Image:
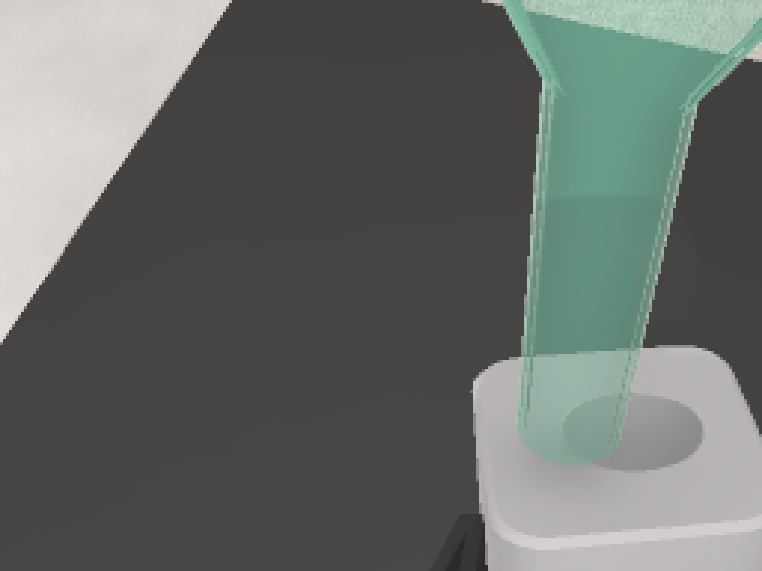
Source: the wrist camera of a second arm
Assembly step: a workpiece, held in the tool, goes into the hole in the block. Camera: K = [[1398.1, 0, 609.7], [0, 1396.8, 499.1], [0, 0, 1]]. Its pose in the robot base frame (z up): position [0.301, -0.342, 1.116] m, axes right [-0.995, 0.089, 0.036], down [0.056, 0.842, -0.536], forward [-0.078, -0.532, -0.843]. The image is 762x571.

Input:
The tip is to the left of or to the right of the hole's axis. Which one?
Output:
Left
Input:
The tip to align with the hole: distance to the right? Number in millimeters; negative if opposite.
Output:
7.0
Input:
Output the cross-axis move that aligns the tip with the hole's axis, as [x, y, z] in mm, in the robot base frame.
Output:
[-7.4, -3.9, -1.5]
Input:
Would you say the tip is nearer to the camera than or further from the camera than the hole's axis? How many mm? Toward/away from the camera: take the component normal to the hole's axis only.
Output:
4.8 mm nearer
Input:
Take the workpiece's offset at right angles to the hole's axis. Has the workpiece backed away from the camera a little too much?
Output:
No
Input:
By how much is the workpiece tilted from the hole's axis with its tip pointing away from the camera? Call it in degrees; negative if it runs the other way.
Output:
6
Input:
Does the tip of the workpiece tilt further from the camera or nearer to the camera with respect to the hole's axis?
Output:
Further
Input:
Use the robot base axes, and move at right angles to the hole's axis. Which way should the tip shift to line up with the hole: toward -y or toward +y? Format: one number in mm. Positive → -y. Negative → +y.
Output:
3.9
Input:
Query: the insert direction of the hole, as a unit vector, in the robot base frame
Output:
[0.00, 0.37, -0.93]
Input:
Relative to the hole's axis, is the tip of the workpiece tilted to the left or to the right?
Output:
Left
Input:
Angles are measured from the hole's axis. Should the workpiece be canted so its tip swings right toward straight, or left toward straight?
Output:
Right
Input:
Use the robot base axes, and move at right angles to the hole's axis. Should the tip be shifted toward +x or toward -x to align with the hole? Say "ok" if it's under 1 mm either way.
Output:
-x
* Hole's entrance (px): (632, 430)
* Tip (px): (568, 430)
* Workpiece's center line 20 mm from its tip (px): (592, 271)
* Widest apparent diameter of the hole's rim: 142 px
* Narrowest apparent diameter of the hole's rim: 78 px
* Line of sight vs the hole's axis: 57 degrees
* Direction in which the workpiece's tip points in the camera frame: [-0.14, 0.74, 0.66]
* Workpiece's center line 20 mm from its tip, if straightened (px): (565, 259)
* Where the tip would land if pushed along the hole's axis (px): (569, 455)
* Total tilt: 10 degrees
